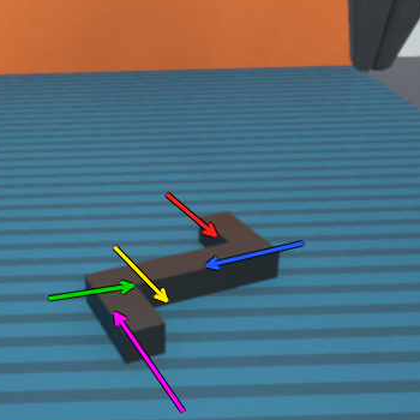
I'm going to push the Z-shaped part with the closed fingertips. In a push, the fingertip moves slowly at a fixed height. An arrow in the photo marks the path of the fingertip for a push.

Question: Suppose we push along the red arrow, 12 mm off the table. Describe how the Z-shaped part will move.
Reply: It slides, and turns clockwise by about 15° (seen from above).
